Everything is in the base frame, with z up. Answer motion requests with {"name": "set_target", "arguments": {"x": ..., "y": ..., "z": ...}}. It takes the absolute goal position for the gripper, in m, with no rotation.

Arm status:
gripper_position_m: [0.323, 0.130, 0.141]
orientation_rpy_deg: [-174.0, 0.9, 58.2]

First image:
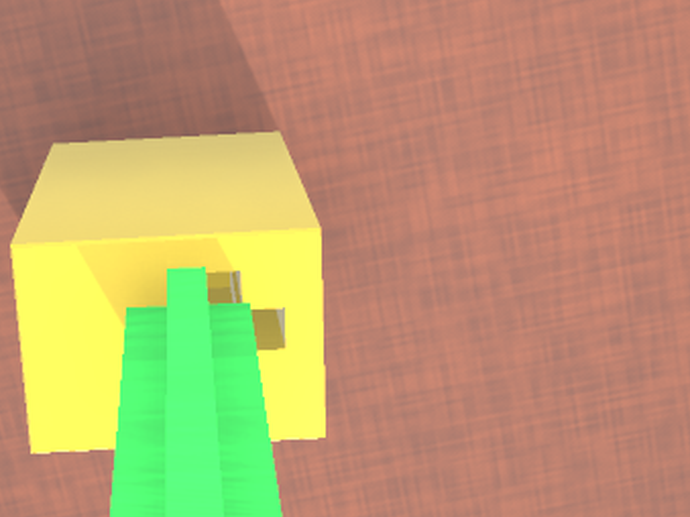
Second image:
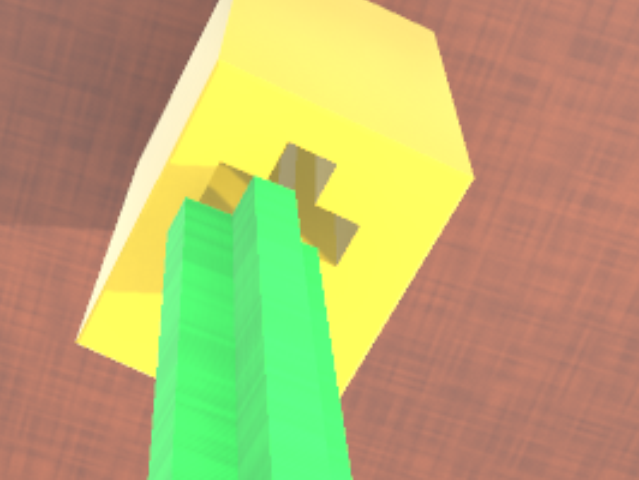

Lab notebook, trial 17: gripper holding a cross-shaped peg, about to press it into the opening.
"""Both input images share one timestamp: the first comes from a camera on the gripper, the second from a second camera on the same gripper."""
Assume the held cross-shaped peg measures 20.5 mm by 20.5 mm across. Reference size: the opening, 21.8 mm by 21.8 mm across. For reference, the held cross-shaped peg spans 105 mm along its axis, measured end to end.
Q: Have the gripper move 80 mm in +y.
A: {"name": "set_target", "arguments": {"x": 0.323, "y": 0.210, "z": 0.141}}
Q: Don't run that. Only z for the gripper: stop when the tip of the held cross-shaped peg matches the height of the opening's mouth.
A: {"name": "set_target", "arguments": {"x": 0.323, "y": 0.130, "z": 0.140}}
